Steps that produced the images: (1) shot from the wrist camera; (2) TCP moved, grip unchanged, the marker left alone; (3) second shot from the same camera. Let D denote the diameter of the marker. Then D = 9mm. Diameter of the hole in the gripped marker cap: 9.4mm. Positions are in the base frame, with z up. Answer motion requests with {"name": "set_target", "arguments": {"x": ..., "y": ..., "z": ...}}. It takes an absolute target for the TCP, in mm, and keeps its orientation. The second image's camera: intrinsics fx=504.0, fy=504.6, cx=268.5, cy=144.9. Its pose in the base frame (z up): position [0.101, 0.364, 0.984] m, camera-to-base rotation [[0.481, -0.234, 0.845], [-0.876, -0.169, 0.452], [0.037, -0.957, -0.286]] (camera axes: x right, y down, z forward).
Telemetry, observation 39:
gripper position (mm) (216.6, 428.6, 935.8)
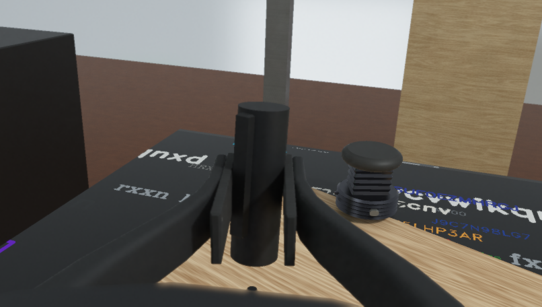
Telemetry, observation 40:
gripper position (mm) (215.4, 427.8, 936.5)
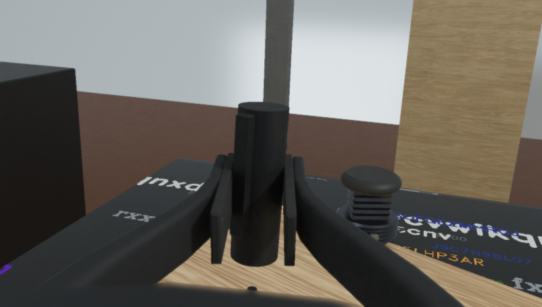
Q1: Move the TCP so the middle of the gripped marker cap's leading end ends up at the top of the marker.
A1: {"name": "set_target", "arguments": {"x": 210.6, "y": 425.4, "z": 929.6}}
